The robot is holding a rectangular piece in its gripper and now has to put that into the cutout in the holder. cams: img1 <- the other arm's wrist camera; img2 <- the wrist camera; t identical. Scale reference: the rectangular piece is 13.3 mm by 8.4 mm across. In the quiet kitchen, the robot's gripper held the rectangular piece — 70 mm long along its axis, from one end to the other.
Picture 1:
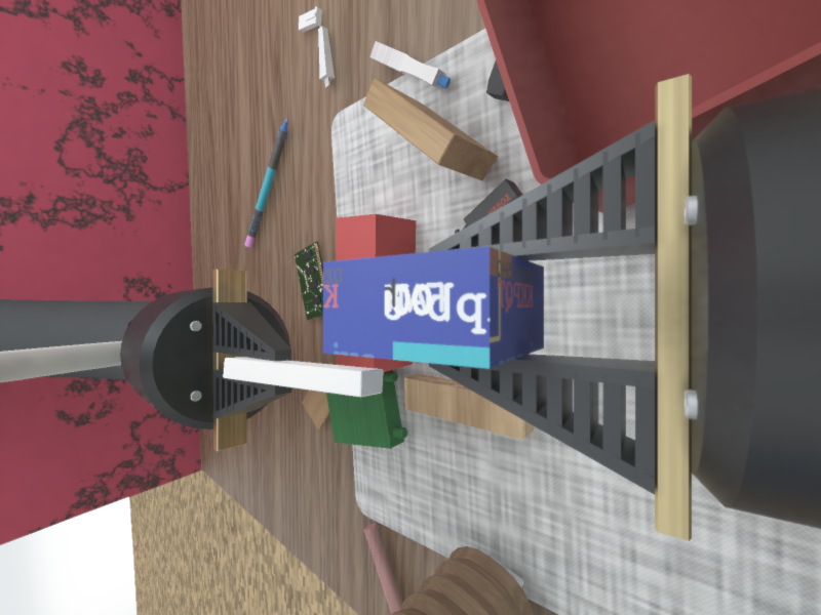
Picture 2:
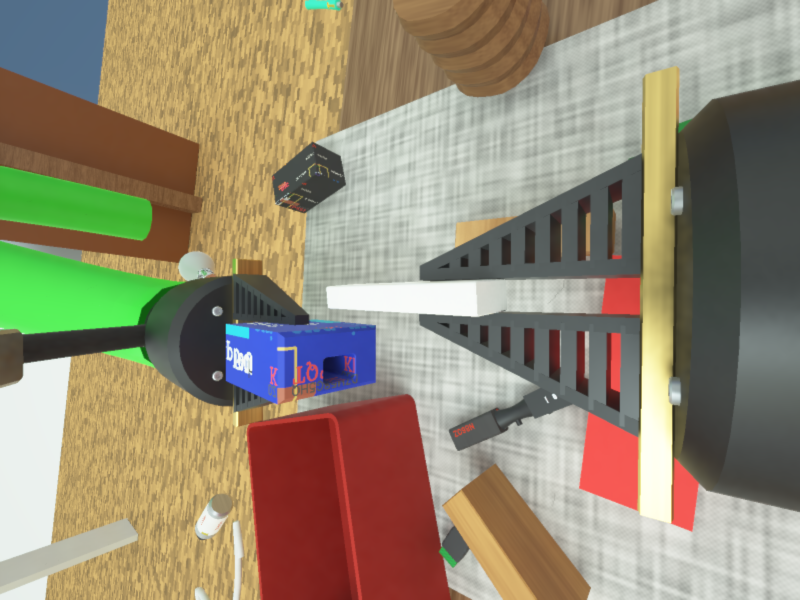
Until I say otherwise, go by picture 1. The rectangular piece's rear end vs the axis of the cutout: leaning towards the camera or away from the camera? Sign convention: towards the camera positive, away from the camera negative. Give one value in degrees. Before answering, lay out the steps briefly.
Leading end at (372, 382)
50 mm back along its center line: (270, 370)
If it were straight, that would be at (278, 369)
The difference has a component of 7.9 px towards the camera
At about 2.07 px/mm, that's 7.9 / 2.07 = 3.8 mm
Its rear end leans asin(3.8 / 50) = 4° that way, so its leading end points away from the camera
Final answer: 4
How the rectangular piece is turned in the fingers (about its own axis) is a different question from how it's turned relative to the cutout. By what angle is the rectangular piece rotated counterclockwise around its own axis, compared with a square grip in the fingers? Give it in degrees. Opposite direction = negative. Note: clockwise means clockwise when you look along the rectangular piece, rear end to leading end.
5
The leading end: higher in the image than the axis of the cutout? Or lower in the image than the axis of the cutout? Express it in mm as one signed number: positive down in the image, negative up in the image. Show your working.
Leading end at (372, 382), cutout at (375, 297)
Gap along the axis ≈ 1.1 mm
Pushed straight in, it lands at (375, 382)
Its miss has a component of 85.2 px down in the image
Scale that way ≈ 2.96 px/mm
Offset = 85.2 / 2.96 = 28.8 mm
Final answer: 28.8
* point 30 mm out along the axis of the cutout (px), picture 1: (313, 298)
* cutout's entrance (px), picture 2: (340, 368)
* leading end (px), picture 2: (341, 295)
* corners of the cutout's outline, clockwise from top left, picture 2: (323, 358), (355, 353), (355, 378), (323, 384)
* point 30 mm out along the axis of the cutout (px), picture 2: (392, 381)
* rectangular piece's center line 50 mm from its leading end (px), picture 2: (433, 296)
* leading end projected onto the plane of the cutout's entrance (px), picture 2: (340, 295)
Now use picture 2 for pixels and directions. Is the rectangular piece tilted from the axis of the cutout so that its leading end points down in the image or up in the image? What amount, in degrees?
up, 1°
